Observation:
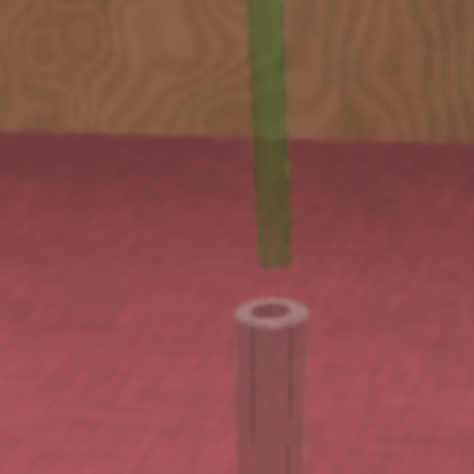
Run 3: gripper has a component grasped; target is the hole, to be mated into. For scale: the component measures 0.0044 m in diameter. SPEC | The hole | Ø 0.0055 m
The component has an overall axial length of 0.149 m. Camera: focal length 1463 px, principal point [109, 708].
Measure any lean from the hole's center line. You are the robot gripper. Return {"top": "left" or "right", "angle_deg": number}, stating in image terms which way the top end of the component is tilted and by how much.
{"top": "left", "angle_deg": 2}
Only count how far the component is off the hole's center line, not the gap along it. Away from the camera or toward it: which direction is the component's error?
Toward the camera.
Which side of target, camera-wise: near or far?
Near.
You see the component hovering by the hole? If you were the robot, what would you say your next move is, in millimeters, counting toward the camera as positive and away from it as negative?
-4 mm
